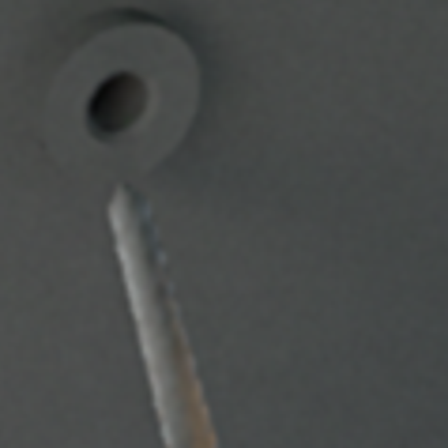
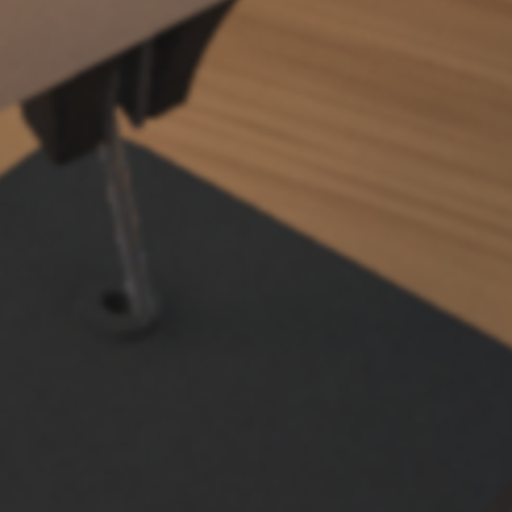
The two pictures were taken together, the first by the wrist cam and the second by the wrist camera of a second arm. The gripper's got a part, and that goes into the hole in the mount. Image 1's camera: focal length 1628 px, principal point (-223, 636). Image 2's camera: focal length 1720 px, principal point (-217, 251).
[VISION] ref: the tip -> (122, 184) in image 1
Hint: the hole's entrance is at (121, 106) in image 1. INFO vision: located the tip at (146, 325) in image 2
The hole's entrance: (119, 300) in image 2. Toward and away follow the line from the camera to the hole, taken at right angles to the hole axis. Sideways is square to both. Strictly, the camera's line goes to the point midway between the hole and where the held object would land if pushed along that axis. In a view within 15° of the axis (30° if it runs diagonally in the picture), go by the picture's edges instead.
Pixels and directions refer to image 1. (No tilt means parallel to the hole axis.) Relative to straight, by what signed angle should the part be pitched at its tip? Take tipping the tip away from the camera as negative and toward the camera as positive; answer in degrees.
+11°

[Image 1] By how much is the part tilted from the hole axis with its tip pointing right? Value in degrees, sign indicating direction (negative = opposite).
10

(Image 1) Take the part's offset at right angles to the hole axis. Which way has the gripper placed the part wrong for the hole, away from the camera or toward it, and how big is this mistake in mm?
Away from the camera, 4 mm.
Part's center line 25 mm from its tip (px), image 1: (176, 386)
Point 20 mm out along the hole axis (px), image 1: (258, 253)
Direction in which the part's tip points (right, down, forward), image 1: [0.05, -0.65, 0.76]
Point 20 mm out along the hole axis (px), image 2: (138, 180)
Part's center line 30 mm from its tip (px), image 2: (114, 161)
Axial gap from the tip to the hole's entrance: 0 mm
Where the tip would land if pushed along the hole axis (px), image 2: (145, 326)
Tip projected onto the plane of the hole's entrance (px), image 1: (121, 182)

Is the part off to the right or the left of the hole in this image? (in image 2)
The right
